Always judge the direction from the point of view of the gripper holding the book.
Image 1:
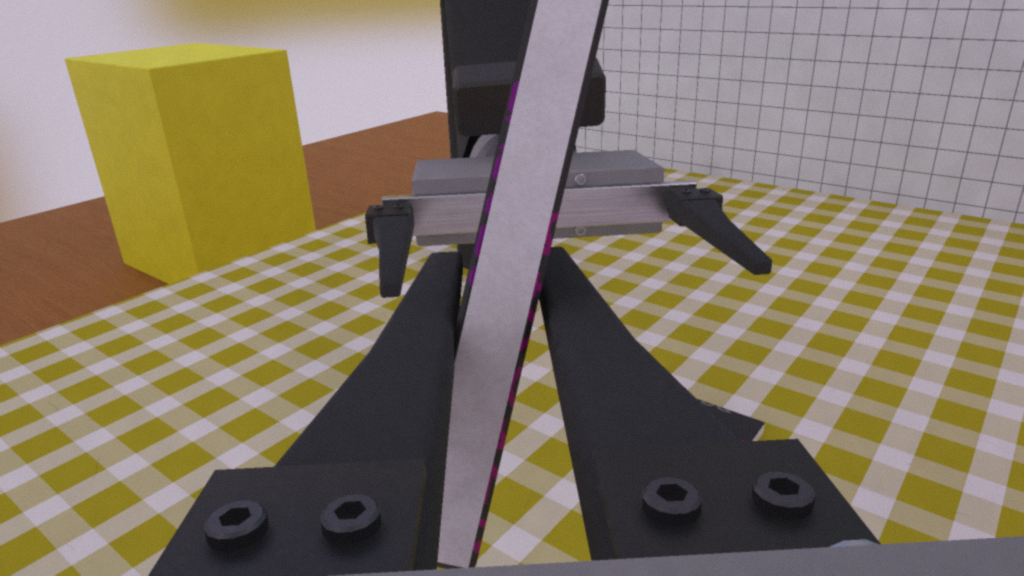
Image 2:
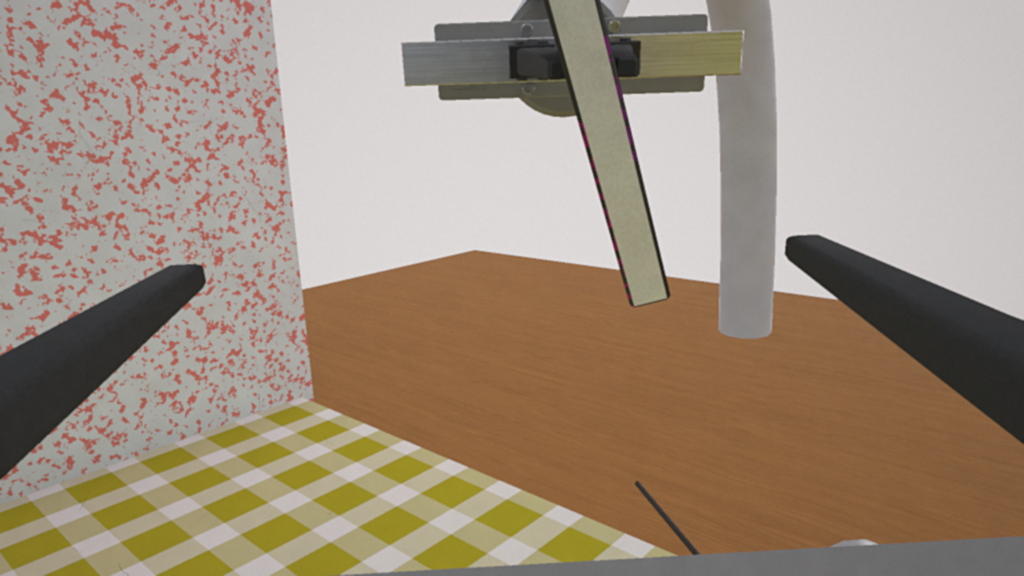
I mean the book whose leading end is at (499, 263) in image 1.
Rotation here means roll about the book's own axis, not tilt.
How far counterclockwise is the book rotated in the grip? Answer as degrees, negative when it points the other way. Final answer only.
-16
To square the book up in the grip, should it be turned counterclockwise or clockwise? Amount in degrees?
Counterclockwise, 16°
